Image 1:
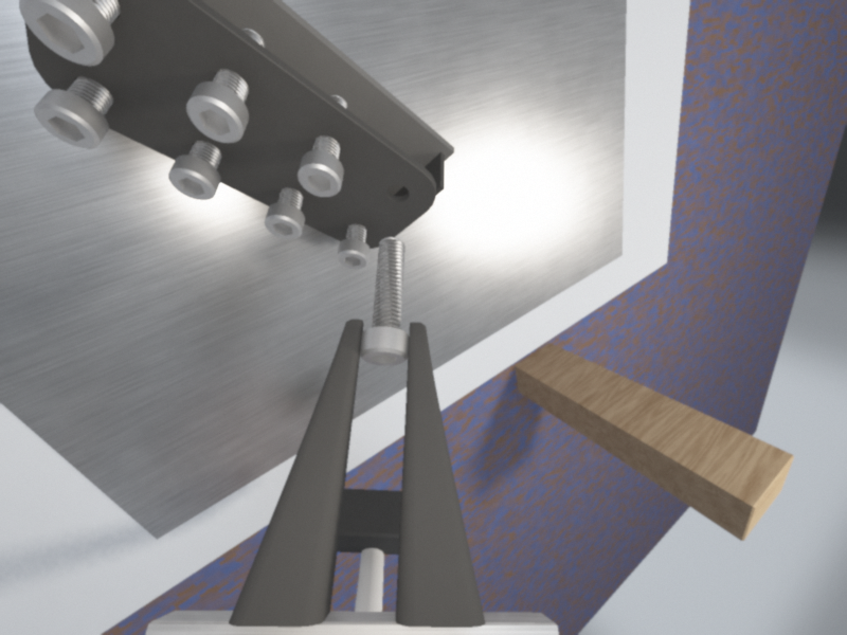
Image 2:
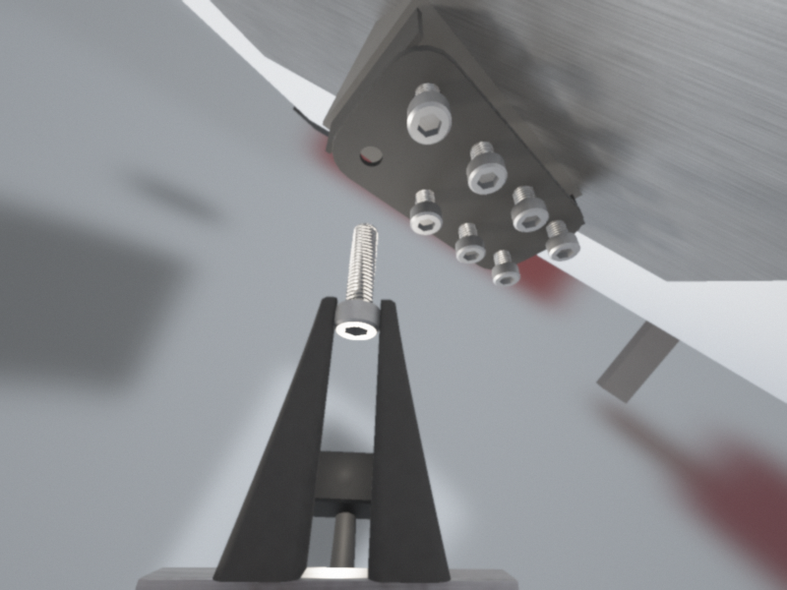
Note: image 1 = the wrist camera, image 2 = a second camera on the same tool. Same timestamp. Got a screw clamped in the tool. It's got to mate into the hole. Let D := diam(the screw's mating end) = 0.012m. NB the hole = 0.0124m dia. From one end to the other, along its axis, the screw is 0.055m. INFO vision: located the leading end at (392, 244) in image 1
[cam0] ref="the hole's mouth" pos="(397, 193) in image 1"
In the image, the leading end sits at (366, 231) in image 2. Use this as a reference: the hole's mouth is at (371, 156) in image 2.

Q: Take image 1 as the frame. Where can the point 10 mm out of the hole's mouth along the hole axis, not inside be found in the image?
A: (396, 207)
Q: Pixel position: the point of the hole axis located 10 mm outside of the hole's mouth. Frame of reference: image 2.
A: (370, 168)
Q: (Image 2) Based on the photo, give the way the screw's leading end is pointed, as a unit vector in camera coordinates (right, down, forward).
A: [0.02, -0.84, 0.53]
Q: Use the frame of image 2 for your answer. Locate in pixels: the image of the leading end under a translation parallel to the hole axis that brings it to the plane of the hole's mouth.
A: (370, 174)
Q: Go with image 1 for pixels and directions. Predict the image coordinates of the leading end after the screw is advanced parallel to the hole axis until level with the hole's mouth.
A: (397, 176)
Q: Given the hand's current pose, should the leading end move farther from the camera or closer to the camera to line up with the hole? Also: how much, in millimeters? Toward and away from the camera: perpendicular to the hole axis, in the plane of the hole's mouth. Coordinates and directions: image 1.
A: 11.2 mm farther
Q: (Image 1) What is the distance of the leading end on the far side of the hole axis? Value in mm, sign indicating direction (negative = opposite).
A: -11.2
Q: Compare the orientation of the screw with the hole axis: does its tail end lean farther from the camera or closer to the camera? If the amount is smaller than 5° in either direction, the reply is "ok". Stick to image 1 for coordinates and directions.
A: ok
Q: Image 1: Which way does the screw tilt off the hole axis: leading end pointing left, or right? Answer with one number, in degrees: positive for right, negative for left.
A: -1
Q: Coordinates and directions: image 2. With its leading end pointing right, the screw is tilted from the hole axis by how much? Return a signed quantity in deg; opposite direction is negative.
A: 1
